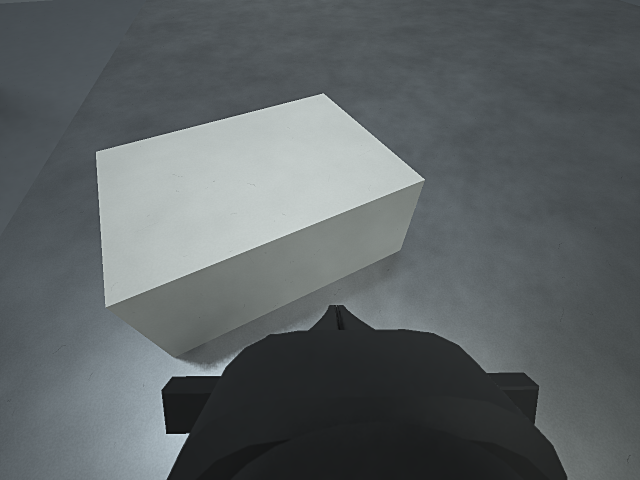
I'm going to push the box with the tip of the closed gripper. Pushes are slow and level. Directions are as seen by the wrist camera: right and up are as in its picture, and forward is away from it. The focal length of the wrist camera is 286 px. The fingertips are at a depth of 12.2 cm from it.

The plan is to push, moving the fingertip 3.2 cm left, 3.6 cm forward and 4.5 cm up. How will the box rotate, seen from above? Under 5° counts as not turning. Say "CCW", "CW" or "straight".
straight

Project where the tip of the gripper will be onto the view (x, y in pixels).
[274, 213]
